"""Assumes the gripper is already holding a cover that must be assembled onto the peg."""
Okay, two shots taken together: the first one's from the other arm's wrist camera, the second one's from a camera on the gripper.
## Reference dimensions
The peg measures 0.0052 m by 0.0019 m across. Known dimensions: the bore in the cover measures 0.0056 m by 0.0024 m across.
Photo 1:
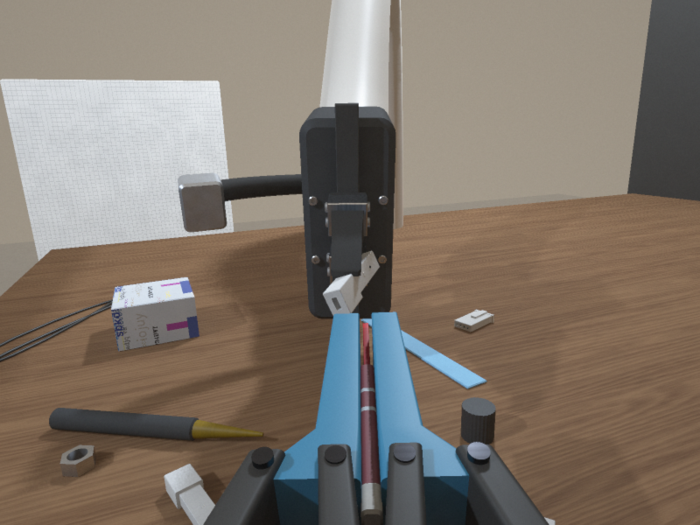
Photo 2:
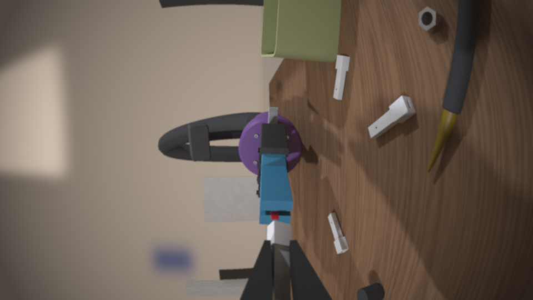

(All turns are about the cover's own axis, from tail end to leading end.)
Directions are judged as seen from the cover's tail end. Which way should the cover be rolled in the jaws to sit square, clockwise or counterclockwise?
counterclockwise

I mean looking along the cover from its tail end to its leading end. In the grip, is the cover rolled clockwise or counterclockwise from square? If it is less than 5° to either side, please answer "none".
clockwise

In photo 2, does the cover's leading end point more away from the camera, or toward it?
away

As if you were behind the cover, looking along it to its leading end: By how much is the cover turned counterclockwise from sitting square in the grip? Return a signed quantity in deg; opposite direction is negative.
-25

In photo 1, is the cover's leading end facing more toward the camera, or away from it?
toward

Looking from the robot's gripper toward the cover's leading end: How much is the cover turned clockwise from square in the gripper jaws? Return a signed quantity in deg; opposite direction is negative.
25
